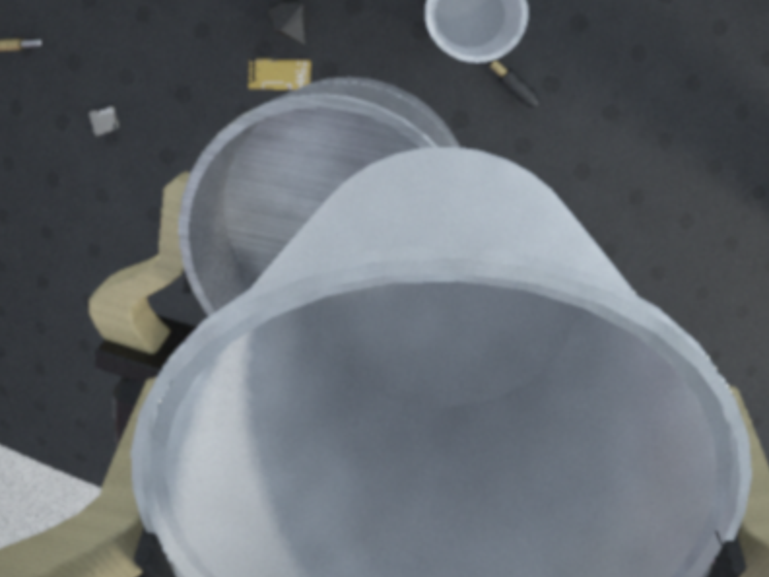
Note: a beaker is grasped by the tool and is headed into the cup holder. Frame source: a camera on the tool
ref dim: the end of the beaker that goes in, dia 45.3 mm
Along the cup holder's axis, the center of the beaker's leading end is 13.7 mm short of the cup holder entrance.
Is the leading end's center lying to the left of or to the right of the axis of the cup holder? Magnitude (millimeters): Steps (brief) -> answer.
Leading end at [443, 291], cup holder at [321, 251]
Gap along the axis ≈ 13.7 mm
Pushed straight in, it lands at [444, 257]
Its miss has a component of 121.1 px to the right
Scale that way ≈ 5.7 px/mm
Offset = 121.1 / 5.7 = 21.2 mm
So: 21.2 mm right

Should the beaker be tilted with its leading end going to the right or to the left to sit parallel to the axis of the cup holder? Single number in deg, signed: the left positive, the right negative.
0

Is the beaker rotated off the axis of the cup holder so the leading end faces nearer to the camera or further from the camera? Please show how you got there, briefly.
If it were straight, the beaker would be seen about 25° from end-on
It's seen about 27° from end-on
Its back end leans 27 - 25 = 2° further from the camera, so its leading end points nearer to the camera
So: nearer

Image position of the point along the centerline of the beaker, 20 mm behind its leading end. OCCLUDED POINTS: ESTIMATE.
[442, 364]

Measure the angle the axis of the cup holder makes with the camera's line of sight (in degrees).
24

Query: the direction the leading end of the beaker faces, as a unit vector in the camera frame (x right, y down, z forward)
[0.00, -0.48, 0.88]

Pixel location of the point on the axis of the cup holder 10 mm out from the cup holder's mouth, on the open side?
[309, 273]

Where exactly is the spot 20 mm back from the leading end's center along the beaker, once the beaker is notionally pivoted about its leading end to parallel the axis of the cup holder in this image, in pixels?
[442, 360]
